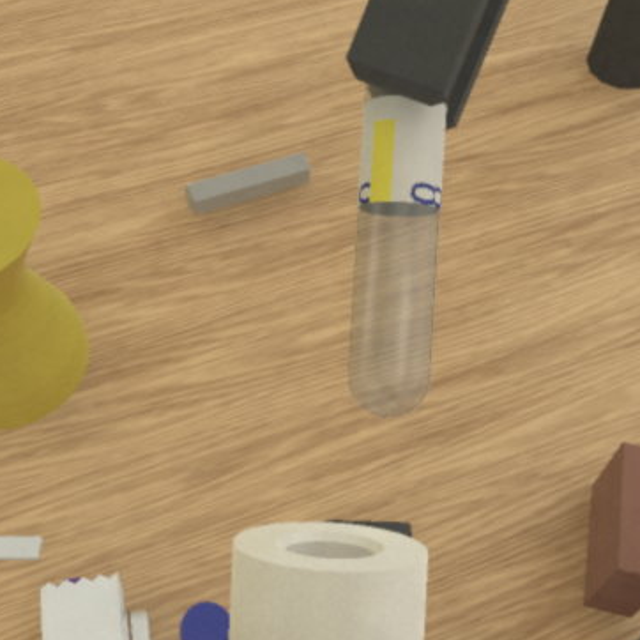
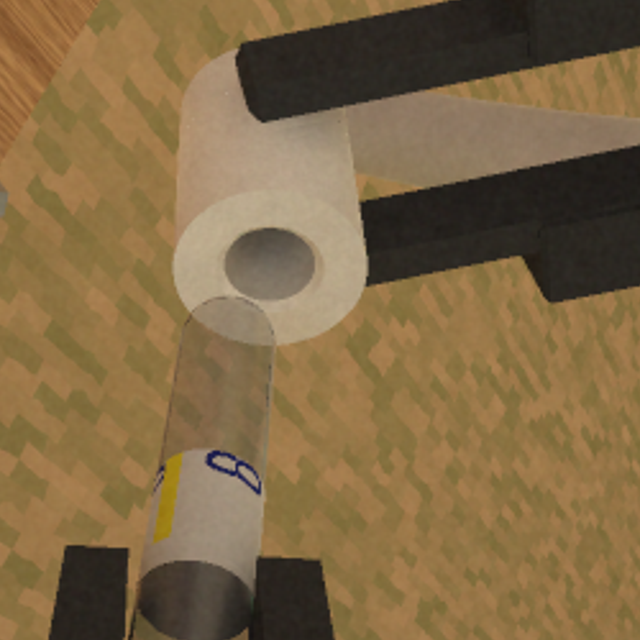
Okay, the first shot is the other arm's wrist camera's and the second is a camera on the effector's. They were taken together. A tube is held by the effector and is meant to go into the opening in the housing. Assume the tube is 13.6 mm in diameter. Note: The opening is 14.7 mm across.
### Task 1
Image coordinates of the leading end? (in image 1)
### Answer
(386, 416)
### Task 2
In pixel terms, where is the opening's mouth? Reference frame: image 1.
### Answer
(329, 544)
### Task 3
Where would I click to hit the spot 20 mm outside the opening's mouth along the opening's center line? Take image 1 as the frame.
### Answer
(335, 420)
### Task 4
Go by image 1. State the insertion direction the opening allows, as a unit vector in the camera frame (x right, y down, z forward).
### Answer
[-0.04, 1.00, 0.03]
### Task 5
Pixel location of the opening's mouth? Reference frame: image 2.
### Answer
(269, 270)
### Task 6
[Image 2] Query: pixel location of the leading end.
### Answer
(231, 313)
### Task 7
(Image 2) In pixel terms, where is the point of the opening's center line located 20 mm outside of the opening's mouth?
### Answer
(273, 353)
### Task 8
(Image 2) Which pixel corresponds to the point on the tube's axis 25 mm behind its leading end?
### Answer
(216, 435)
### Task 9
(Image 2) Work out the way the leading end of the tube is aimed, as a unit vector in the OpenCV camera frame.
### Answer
[0.13, -0.49, 0.86]
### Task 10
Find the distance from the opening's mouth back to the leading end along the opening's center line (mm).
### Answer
20
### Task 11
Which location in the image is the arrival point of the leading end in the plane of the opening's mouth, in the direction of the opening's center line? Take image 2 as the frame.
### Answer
(230, 231)
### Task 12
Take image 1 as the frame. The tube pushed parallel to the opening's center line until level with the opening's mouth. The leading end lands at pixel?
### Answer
(380, 539)
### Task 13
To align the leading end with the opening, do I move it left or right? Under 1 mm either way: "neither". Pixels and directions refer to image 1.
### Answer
left
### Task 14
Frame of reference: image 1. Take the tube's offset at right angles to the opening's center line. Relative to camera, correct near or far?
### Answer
Near
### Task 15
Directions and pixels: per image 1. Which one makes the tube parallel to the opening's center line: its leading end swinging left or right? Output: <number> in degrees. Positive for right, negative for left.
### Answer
0.8
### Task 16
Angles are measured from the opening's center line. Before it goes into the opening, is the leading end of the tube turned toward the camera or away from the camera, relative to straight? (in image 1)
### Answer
toward
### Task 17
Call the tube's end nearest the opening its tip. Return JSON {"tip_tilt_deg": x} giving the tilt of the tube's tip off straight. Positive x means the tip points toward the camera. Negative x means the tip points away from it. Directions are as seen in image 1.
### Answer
{"tip_tilt_deg": 4.9}
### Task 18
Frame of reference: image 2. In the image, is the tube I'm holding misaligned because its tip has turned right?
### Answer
Yes
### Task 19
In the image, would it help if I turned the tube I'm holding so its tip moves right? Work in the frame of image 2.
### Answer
No
